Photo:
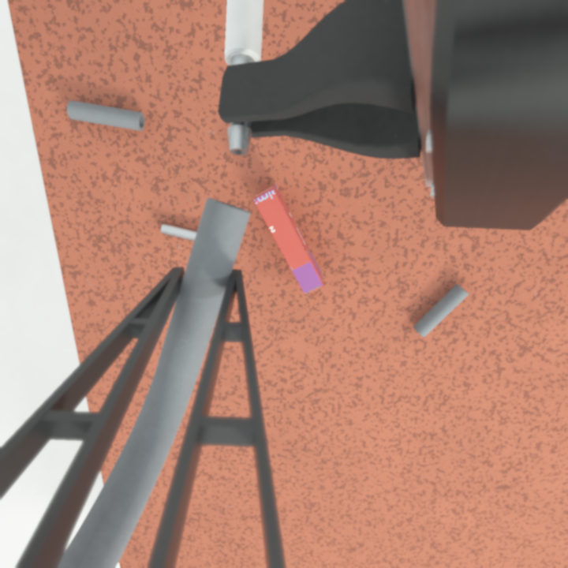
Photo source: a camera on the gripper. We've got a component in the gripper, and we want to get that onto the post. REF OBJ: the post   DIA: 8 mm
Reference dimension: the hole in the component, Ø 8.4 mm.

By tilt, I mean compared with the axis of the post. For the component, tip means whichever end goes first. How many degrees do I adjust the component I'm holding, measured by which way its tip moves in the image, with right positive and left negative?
-15°
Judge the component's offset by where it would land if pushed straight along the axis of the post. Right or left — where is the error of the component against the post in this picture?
Left
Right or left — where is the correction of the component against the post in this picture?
Right
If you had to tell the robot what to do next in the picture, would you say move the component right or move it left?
I'd say move it right.
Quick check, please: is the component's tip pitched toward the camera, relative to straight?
Yes
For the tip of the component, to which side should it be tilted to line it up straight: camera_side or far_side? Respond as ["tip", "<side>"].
["tip", "far_side"]
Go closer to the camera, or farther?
Farther.
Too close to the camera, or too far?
Too close.
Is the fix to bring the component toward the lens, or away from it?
Away from the lens, 11.9 mm.
